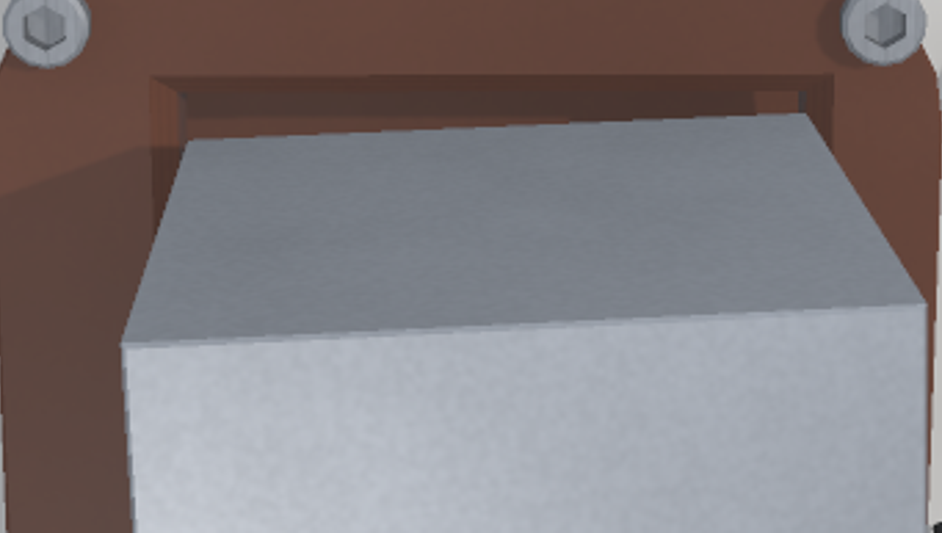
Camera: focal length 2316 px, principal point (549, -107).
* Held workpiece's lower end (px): (508, 417)
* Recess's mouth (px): (493, 395)
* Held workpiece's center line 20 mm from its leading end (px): (520, 523)
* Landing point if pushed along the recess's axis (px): (508, 400)
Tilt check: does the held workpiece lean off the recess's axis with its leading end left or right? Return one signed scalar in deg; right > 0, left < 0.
-2
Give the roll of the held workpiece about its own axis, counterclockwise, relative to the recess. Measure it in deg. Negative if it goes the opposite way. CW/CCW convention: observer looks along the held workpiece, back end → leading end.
2
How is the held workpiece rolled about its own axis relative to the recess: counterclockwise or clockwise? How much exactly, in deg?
Counterclockwise, 2 degrees
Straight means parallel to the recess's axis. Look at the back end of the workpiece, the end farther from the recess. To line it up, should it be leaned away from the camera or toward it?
Away
